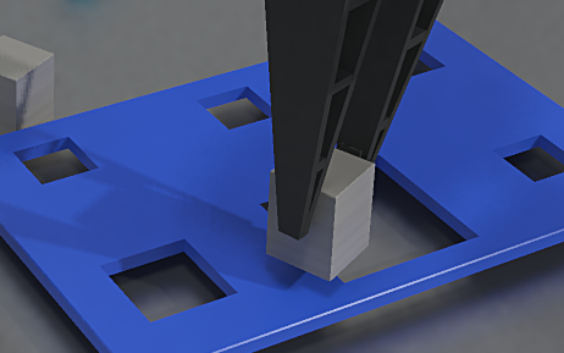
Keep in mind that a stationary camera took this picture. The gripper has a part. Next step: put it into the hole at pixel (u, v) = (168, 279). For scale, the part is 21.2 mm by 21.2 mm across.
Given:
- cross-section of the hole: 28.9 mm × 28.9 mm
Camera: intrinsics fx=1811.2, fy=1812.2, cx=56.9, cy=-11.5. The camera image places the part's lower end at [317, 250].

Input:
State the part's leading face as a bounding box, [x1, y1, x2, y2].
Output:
[265, 219, 368, 282]
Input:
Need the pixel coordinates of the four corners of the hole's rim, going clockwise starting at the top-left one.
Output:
[99, 265], [184, 238], [238, 292], [150, 322]
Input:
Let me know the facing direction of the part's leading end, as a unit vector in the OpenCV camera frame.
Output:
[0.02, 0.88, 0.48]
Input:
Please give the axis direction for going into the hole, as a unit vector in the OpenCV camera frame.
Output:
[-0.01, 0.88, 0.47]
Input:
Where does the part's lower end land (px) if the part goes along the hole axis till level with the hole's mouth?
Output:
[315, 270]
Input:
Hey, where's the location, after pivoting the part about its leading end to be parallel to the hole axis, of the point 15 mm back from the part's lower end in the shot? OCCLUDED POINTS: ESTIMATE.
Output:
[321, 207]
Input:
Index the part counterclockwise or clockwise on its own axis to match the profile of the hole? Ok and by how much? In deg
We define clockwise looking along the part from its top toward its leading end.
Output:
Clockwise, 23°
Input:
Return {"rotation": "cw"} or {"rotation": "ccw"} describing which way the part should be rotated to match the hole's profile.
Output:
{"rotation": "cw"}
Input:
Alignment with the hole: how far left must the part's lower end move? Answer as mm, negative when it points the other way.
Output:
42
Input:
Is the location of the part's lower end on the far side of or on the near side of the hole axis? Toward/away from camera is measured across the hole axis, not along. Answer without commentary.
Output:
Far side
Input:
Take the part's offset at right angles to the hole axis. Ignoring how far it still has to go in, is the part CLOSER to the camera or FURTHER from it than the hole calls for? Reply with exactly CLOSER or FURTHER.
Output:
FURTHER
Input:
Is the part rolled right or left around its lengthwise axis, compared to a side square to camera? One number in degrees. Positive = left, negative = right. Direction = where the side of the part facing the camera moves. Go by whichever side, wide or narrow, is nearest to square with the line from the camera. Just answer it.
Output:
29
